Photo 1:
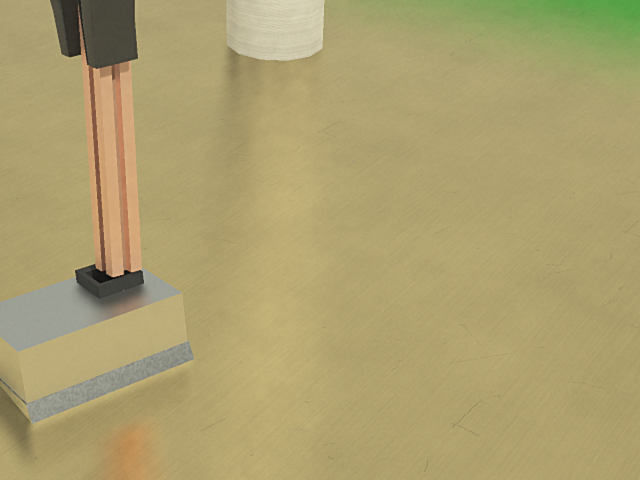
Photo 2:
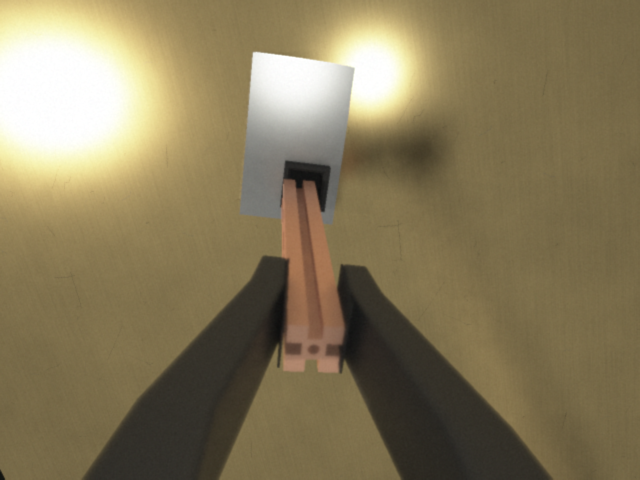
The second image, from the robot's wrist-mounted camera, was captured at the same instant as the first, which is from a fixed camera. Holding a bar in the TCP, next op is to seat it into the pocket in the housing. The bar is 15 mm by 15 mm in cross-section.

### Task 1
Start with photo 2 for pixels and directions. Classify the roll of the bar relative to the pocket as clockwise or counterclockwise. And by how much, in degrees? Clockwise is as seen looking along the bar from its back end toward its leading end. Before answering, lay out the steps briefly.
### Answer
Across its leading end, its midline runs from (282, 193) to (312, 195)
Matched to the pocket, that would run from (282, 193) to (312, 196)
So it's rolled about 2° counterclockwise
So: counterclockwise, 2°
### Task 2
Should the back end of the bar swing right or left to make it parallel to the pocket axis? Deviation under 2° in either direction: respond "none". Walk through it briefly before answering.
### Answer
Leading end at (297, 194)
50 mm back along its center line: (302, 236)
If it were straight, that would be at (298, 226)
The difference has a component of 3.1 px right
At about 2.5 px/mm, that's 3.1 / 2.5 = 1.2 mm
Its back end leans asin(1.2 / 50) = 1° that way, so its leading end points left
So: none
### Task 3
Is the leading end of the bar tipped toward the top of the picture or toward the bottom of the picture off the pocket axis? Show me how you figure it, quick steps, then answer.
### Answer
Leading end at (297, 194)
50 mm back along its center line: (302, 236)
If it were straight, that would be at (298, 226)
The difference has a component of 10.7 px toward the bottom of the picture
At about 2.37 px/mm, that's 10.7 / 2.37 = 4.5 mm
Its back end leans asin(4.5 / 50) = 5° that way, so its leading end points toward the top of the picture
So: up
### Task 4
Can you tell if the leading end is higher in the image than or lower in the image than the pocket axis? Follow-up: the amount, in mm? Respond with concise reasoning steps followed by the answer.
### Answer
Leading end at (297, 194), pocket at (305, 188)
Gap along the axis ≈ 1.1 mm
Pushed straight in, it lands at (297, 194)
Its miss has a component of 6.2 px toward the bottom of the picture
Scale that way ≈ 1.97 px/mm
Offset = 6.2 / 1.97 = 3.1 mm
So: lower, 3.1 mm
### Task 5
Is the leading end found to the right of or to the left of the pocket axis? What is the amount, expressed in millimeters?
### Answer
left, 3.7 mm
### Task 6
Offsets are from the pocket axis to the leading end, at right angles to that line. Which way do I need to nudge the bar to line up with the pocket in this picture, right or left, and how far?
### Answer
Right, 3.7 mm
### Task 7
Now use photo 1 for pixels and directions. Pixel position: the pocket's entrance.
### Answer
(108, 270)
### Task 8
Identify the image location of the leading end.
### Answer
(118, 268)
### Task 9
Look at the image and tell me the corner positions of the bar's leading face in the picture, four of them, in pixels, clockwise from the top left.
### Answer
(95, 267), (124, 260), (141, 269), (112, 277)
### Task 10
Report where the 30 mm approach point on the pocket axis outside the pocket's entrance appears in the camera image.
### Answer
(100, 209)
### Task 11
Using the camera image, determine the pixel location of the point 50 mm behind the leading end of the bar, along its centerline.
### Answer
(112, 161)
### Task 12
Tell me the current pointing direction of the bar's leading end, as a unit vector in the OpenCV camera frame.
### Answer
[0.00, 0.94, 0.33]
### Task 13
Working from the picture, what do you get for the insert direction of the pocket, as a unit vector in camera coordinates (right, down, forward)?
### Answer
[0.04, 0.91, 0.41]
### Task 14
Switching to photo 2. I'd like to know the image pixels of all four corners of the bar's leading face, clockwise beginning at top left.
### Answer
(283, 179), (314, 181), (311, 209), (281, 207)
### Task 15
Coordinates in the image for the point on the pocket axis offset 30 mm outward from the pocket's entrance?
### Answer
(306, 204)
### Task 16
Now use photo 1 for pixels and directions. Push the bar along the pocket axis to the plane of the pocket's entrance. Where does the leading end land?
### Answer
(119, 270)
